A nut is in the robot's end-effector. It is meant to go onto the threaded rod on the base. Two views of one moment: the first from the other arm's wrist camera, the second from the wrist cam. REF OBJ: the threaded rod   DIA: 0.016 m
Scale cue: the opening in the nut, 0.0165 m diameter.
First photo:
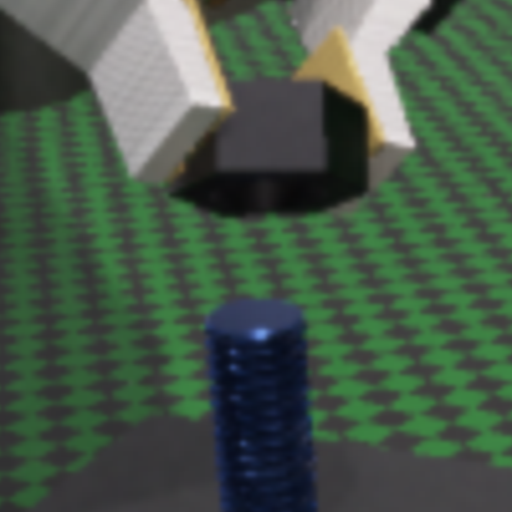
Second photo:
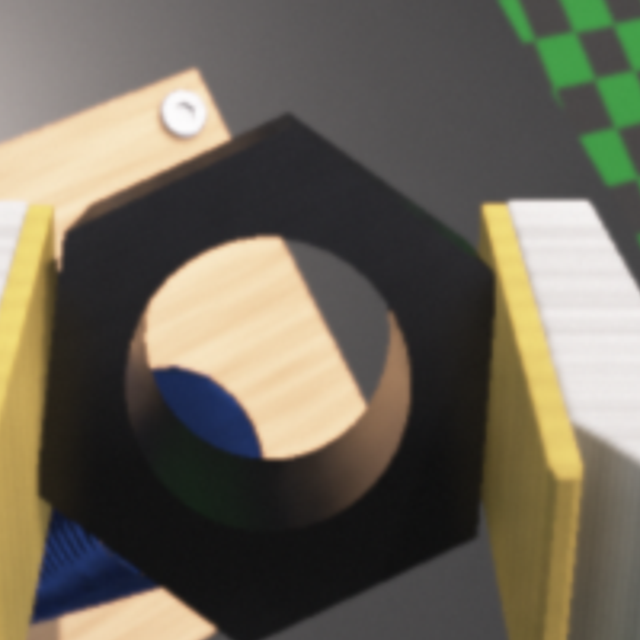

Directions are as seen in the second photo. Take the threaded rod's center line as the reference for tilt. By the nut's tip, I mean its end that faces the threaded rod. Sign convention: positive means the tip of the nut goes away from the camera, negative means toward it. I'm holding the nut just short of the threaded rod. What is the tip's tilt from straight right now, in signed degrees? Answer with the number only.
31
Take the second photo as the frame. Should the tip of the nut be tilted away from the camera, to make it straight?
No
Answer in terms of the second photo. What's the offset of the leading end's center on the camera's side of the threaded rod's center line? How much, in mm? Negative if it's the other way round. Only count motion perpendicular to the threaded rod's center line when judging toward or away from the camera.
-2
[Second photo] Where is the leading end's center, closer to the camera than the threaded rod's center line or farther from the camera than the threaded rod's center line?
Farther
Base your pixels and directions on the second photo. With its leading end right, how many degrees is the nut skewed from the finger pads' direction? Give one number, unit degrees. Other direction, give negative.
0
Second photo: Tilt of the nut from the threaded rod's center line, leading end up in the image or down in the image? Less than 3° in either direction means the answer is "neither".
Up
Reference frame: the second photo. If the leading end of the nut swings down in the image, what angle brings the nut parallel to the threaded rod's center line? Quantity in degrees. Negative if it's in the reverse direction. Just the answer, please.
+12
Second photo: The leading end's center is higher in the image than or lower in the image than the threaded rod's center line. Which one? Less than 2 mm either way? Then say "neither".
Higher
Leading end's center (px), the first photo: [268, 195]
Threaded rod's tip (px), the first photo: [254, 315]
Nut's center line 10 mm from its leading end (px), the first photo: [267, 130]
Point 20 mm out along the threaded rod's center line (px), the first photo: [245, 191]
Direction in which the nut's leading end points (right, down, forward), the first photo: [0.02, 0.99, -0.16]
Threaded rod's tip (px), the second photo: [175, 469]
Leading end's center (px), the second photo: [268, 332]
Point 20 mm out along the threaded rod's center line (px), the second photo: [271, 423]
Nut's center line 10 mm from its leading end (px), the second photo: [268, 368]
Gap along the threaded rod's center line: 21 mm
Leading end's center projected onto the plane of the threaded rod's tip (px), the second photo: [172, 391]
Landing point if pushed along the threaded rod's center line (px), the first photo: [277, 324]
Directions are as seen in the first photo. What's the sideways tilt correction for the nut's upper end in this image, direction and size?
Left, 3°
